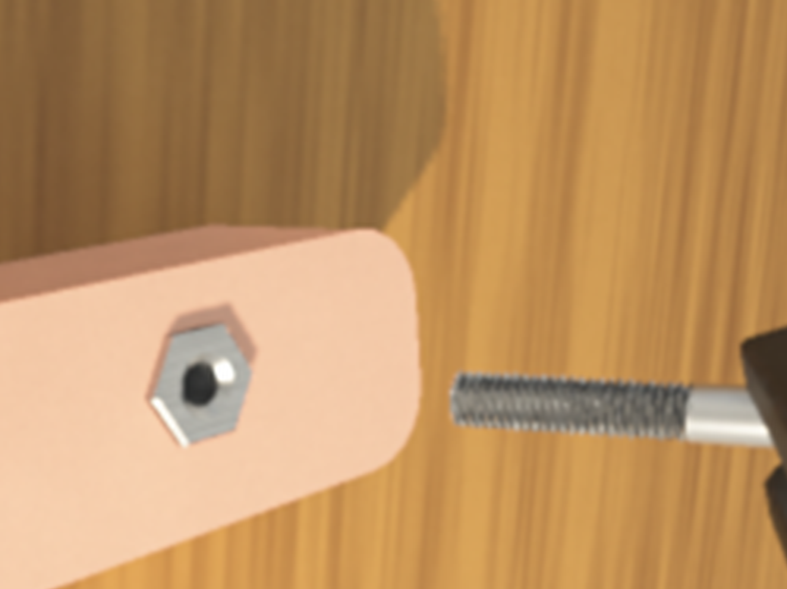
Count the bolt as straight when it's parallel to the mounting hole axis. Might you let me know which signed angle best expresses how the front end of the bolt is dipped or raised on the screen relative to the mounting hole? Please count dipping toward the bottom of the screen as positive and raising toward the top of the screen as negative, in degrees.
+6°
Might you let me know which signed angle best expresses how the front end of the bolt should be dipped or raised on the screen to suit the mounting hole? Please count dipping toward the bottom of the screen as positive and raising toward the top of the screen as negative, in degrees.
-6°
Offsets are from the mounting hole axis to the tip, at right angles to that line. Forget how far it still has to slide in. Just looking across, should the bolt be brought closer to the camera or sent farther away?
farther away
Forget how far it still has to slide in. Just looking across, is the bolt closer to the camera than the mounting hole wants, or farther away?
closer
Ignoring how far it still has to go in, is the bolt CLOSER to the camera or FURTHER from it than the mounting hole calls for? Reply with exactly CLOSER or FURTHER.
CLOSER
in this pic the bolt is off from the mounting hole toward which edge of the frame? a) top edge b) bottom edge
a
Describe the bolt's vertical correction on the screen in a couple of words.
Move it down
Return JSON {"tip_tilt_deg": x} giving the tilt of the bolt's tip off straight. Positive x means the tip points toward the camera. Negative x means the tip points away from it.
{"tip_tilt_deg": 21}
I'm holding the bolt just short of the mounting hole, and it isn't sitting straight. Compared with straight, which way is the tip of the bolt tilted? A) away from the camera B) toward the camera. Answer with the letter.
B
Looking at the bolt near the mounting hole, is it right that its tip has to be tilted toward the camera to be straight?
No
